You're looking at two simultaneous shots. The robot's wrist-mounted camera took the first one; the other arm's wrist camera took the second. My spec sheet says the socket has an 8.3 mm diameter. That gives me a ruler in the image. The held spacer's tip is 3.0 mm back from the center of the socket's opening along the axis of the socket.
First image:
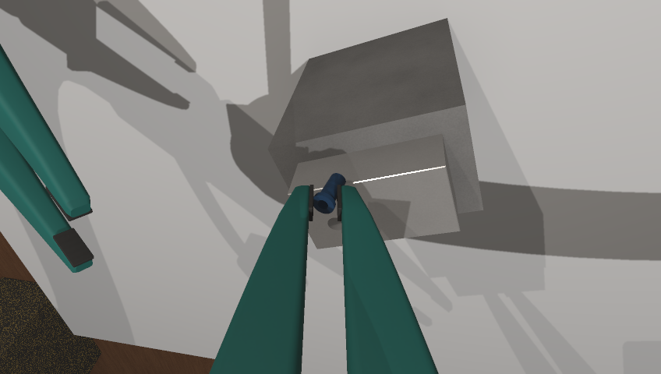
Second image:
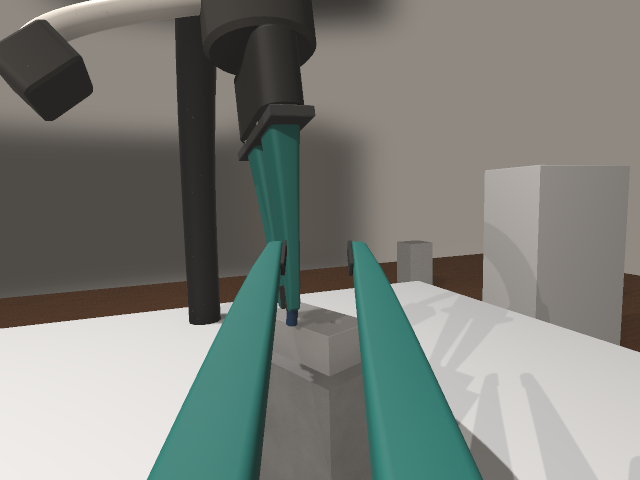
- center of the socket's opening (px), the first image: (336, 224)
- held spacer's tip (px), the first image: (338, 179)
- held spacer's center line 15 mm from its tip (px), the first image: (324, 202)
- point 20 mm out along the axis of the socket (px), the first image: (330, 257)
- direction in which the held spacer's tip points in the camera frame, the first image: [0.38, -0.60, 0.70]
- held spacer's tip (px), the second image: (291, 323)
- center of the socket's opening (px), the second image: (336, 321)
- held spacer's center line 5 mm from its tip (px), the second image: (292, 316)
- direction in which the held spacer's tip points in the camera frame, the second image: [-0.07, 0.94, 0.32]
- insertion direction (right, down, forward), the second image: [0.03, 0.99, 0.11]
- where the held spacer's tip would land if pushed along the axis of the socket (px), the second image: (291, 328)
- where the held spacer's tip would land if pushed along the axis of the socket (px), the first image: (339, 175)
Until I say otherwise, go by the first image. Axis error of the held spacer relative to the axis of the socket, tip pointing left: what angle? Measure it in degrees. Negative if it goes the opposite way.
-14
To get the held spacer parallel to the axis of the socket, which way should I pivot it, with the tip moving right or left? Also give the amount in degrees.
left, 14°
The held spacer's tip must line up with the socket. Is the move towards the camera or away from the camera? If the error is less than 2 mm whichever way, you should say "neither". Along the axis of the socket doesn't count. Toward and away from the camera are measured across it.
away
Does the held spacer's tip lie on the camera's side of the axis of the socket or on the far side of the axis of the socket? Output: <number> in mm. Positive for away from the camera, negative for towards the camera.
-29.2
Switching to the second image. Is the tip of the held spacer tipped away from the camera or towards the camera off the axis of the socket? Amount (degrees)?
away, 13°
